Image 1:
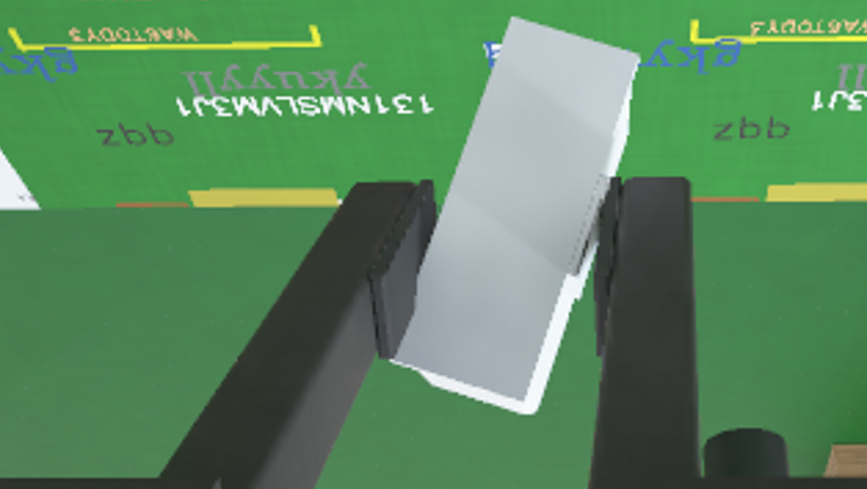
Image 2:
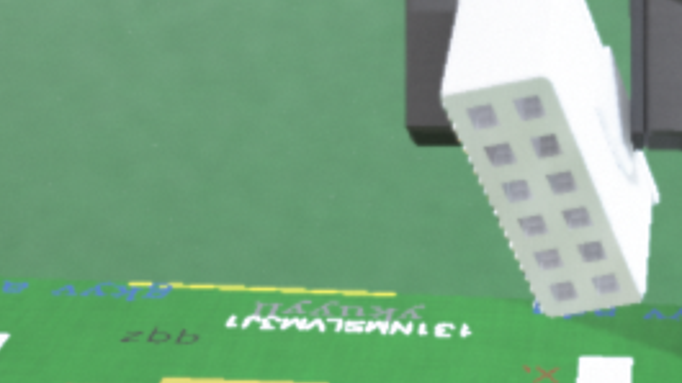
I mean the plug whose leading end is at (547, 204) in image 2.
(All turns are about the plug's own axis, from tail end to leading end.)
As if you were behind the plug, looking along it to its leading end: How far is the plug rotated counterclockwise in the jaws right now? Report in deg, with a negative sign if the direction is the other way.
-18
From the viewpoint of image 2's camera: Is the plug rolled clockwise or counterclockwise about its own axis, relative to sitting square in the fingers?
Counterclockwise
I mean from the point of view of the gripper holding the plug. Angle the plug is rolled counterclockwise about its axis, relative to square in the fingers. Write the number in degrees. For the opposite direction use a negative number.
-18
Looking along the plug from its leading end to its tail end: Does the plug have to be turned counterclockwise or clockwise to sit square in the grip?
Clockwise
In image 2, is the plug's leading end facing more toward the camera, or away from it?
Toward
